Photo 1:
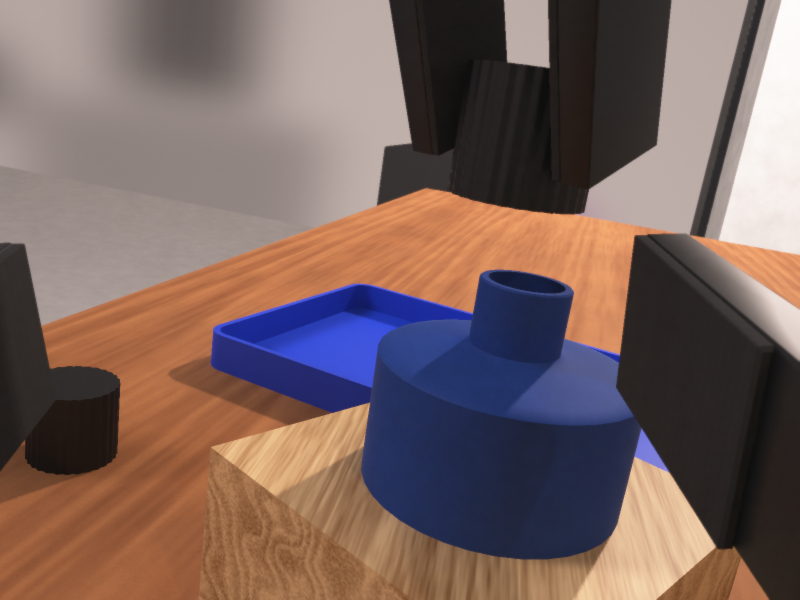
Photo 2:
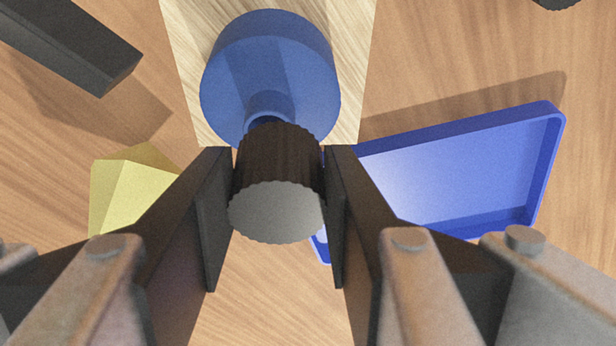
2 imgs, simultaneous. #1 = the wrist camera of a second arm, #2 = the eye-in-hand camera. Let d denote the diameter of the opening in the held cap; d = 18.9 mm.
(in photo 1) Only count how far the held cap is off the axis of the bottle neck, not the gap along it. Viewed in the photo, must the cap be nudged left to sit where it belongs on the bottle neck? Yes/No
No
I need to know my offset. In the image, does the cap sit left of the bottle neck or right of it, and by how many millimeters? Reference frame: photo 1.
Left of it, 4.8 mm
